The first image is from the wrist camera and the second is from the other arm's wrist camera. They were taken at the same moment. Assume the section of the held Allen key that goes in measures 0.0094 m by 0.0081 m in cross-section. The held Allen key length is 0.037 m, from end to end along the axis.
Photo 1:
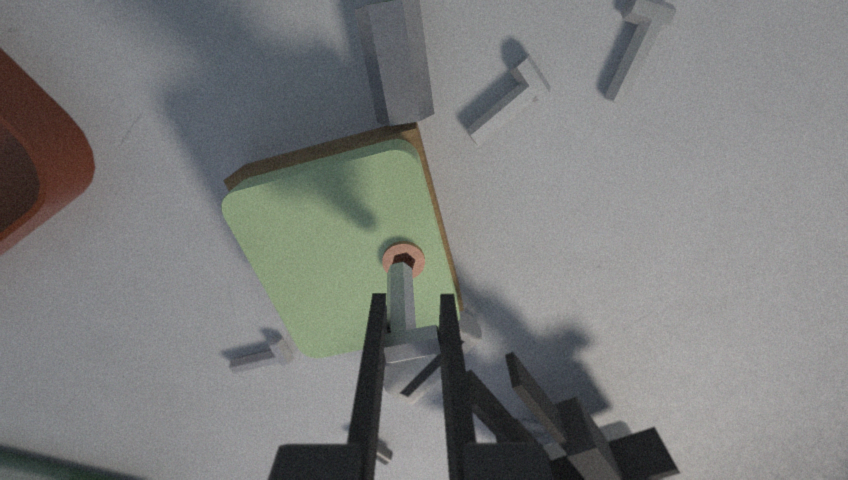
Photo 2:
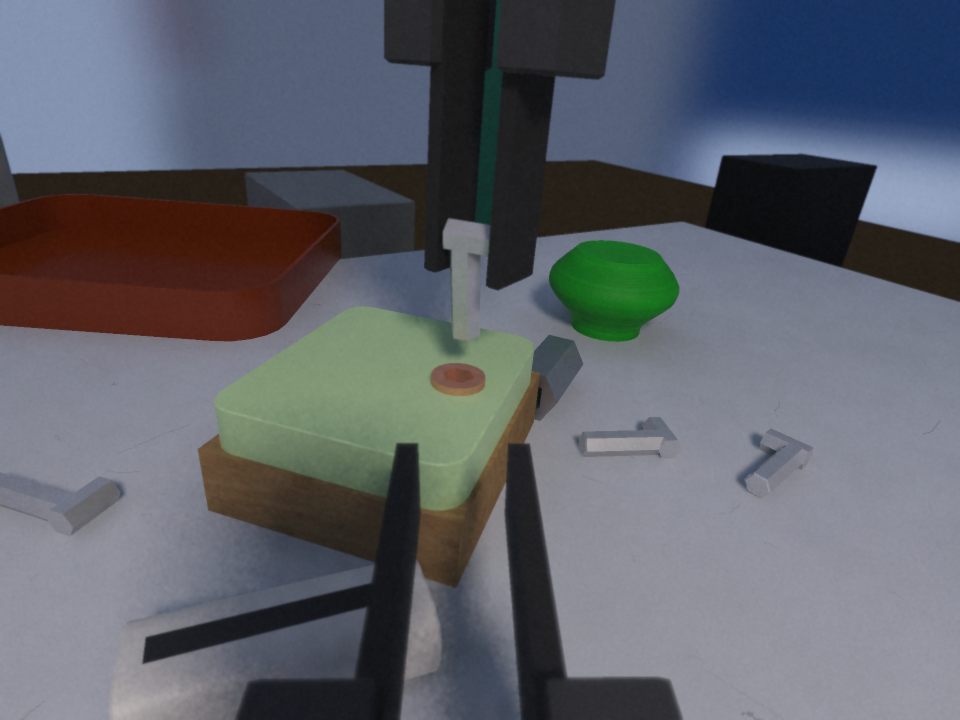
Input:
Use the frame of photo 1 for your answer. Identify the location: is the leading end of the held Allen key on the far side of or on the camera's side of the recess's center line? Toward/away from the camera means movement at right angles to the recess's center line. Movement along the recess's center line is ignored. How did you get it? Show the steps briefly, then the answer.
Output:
Photo 1: leading end at (399, 270), recess at (403, 262)
Photo 2: leading end at (465, 333), recess at (458, 375)
Let g be the gap along the axis, d the offset away from photo 1's camera, and s the offset to the right in photo 1
s ≈ -1.4 mm
In photo 1 it looks 2.8 mm out along the axis: 0.53 g + 0.85 d + 0.01 s = 2.8
In photo 2 it looks 12.9 mm out along the axis: 0.88 g - 0.37 d - 0.28 s = 12.9
Solving: g = 12.4 mm, d = -4.4 mm
=> Camera's side

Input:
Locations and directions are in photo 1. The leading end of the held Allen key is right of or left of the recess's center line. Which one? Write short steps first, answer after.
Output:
Leading end at (399, 270), recess at (403, 262)
Gap along the axis ≈ 12.3 mm
Pushed straight in, it lands at (400, 253)
Its miss has a component of 3.6 px left
Scale that way ≈ 2.52 px/mm
Offset = 3.6 / 2.52 = 1.4 mm
=> Left

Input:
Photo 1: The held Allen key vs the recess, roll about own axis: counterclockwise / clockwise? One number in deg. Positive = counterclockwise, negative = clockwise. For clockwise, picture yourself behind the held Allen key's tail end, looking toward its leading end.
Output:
-2

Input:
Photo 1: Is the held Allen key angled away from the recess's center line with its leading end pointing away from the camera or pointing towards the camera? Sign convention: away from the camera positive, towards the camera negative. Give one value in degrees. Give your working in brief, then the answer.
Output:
Leading end at (399, 270)
30 mm back along its center line: (401, 338)
If it were straight, that would be at (395, 325)
The difference has a component of 14.9 px away from the camera
At about 2.55 px/mm, that's 14.9 / 2.55 = 5.8 mm
Its tail end leans asin(5.8 / 30) = 11° that way, so its leading end points towards the camera
=> -11

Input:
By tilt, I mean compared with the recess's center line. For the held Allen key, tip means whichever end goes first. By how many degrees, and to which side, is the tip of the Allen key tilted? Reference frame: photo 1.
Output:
4° to the left

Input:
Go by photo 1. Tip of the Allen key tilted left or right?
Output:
Left
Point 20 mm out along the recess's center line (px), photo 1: (402, 292)
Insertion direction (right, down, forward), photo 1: [-0.02, -0.47, 0.88]
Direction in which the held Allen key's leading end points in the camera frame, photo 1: [-0.07, -0.64, 0.77]
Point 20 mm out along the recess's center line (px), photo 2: (461, 315)
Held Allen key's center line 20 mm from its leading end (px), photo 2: (465, 277)
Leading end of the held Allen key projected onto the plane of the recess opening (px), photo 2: (463, 369)
